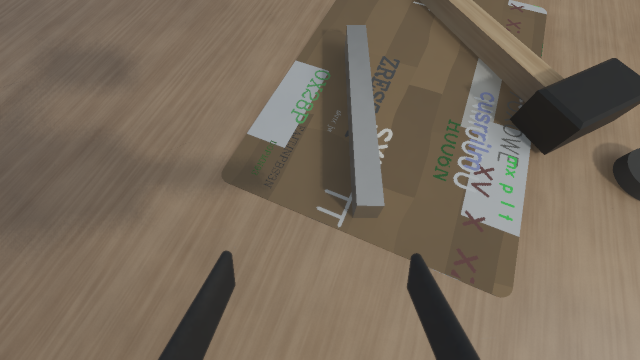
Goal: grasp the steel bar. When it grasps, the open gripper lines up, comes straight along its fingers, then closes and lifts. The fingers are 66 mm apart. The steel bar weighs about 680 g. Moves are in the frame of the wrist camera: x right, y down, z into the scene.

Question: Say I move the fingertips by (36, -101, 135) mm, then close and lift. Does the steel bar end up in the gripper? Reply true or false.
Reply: true

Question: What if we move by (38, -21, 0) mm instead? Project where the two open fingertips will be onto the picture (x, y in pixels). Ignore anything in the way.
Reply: (335, 212) and (508, 214)
